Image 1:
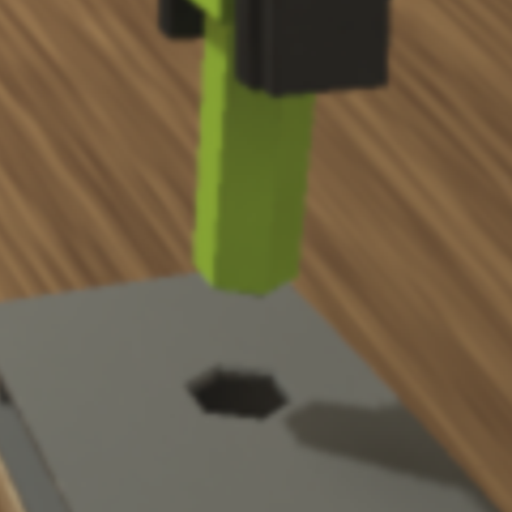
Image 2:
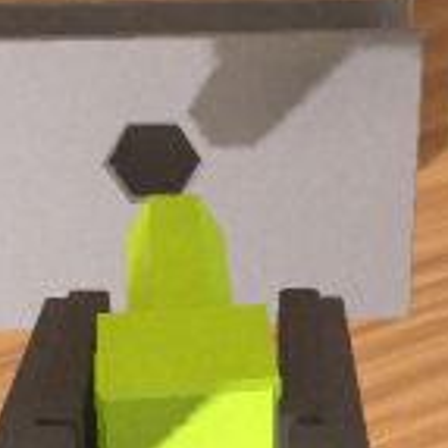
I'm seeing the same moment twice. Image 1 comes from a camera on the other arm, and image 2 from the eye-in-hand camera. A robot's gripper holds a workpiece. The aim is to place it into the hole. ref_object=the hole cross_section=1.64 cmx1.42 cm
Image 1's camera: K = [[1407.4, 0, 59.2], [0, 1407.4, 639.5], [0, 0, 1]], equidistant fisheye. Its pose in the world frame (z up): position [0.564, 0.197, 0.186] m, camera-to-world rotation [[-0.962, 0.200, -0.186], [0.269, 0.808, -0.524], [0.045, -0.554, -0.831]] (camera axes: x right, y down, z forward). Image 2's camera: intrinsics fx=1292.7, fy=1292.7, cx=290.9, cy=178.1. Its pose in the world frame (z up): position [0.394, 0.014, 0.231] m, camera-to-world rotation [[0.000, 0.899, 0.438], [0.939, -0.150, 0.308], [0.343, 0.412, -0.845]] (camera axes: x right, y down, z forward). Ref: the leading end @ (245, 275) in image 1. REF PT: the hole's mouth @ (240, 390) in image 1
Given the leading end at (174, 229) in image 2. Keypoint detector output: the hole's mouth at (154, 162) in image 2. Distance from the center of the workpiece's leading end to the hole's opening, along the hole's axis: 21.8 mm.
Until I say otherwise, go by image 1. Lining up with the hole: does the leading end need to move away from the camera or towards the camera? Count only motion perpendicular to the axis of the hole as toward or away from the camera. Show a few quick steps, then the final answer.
Image 1: leading end at (245, 275), hole at (240, 390)
Image 2: leading end at (174, 229), hole at (154, 162)
Let g be the gap along the axis, d the offset away from image 1's camera, and s the offset to the right in image 1
s ≈ 0.0 mm
In image 1 it looks 16.8 mm out along the axis: 0.87 g + 0.5 d = 16.8
In image 2 it looks 4.1 mm across the axis (right is positive): -0.96 d + 0.28 s = 4.1
Solving: g = 21.8 mm, d = -4.3 mm
Answer: away
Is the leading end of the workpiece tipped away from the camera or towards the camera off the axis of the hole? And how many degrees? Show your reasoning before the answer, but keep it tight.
Leading end at (245, 275)
20 mm back along its center line: (254, 147)
If it were straight, that would be at (249, 145)
The difference has a component of 2.2 px towards the camera
At about 2.47 px/mm, that's 2.2 / 2.47 = 0.9 mm
Its back end leans asin(0.9 / 20) = 3° that way, so its leading end points away from the camera
Answer: 3° away
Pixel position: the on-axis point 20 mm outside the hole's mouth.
(245, 273)
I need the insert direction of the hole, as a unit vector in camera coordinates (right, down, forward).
[0.03, 0.76, 0.65]
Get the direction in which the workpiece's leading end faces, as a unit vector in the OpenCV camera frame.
[0.00, 0.73, 0.68]
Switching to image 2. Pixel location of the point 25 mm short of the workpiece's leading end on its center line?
(180, 309)
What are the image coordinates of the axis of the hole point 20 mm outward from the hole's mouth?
(150, 215)
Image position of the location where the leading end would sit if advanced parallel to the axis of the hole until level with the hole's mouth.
(177, 170)
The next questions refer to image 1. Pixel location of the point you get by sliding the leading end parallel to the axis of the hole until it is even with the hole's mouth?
(239, 404)
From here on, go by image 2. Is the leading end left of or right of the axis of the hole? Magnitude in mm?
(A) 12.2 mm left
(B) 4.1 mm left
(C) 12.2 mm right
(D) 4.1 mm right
D
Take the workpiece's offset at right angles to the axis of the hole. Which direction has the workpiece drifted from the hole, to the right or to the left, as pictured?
It has drifted to the right.
